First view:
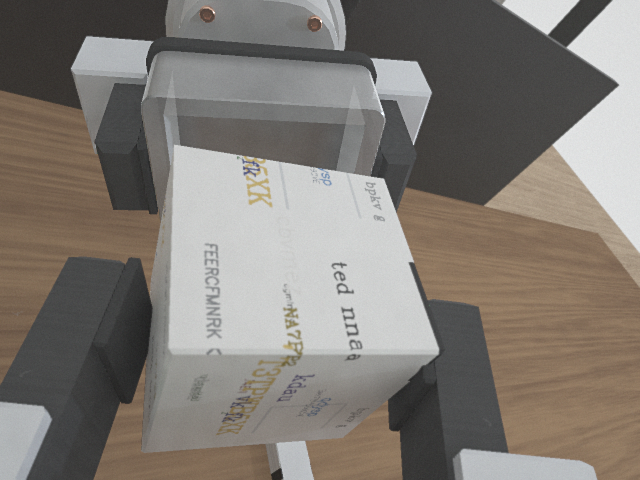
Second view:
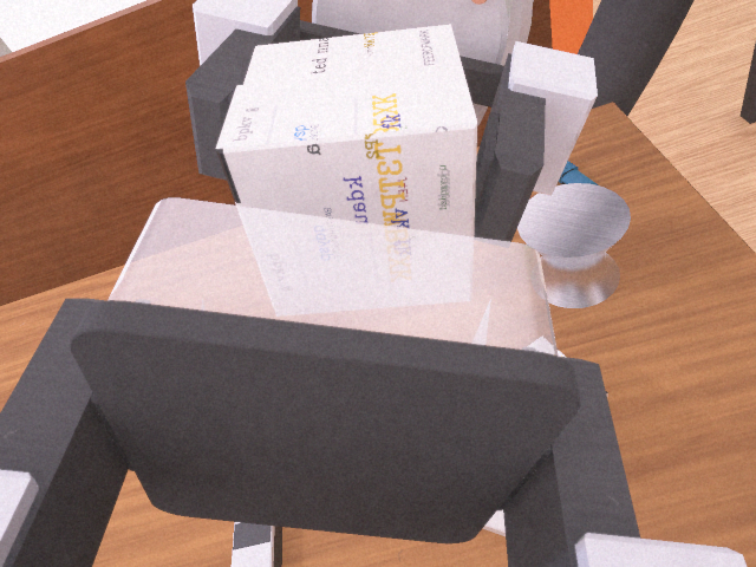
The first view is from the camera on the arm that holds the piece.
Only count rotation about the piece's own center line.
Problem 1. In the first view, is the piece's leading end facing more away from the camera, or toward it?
Away

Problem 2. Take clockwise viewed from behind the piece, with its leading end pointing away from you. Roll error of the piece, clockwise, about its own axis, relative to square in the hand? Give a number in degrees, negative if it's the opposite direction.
+13
